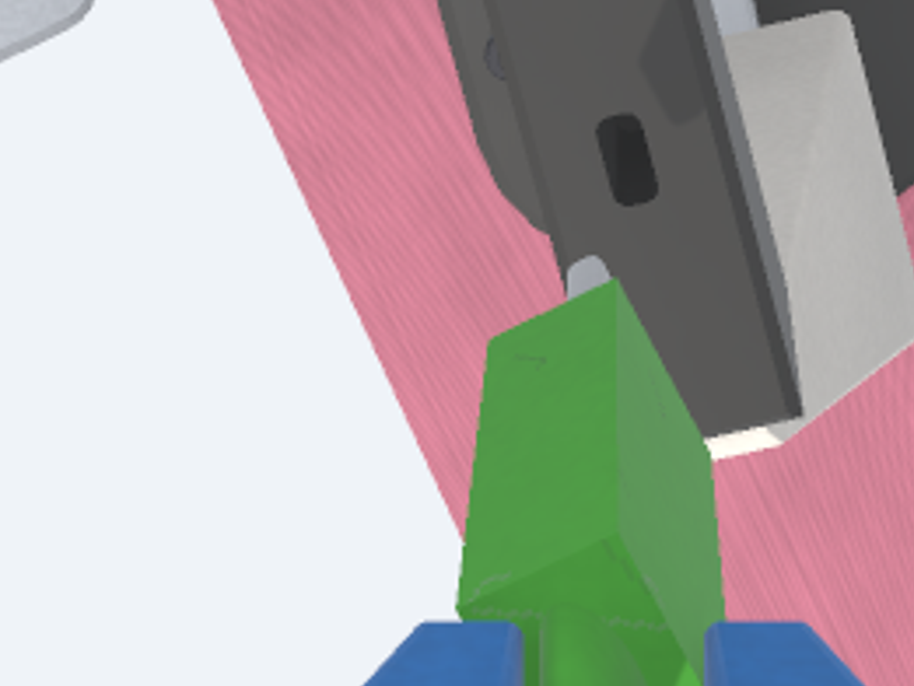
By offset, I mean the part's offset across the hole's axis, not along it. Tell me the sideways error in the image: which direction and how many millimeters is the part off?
Left, 1.1 mm
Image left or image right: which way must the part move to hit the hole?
Image right
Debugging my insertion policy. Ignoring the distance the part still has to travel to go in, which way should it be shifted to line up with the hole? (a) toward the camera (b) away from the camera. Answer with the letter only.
a
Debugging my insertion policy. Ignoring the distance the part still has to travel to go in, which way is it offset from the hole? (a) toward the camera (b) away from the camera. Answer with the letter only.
b
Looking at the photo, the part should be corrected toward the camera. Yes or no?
Yes
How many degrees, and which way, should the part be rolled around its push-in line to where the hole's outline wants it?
12.5° clockwise.
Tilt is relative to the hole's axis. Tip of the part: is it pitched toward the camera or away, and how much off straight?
Away, 1.5°
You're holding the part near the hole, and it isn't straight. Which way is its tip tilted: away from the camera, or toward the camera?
away
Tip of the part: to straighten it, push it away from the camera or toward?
Toward
